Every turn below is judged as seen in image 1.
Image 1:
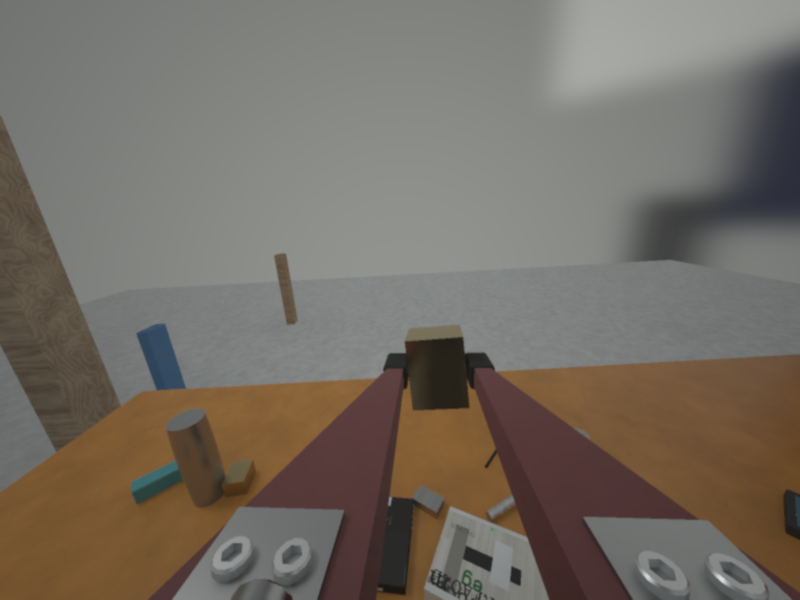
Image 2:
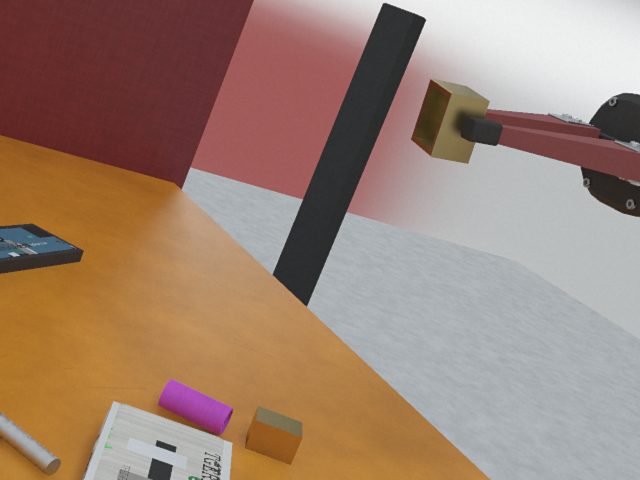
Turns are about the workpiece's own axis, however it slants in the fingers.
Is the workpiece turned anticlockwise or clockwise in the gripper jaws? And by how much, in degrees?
5 degrees anticlockwise
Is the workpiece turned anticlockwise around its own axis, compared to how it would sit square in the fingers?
yes
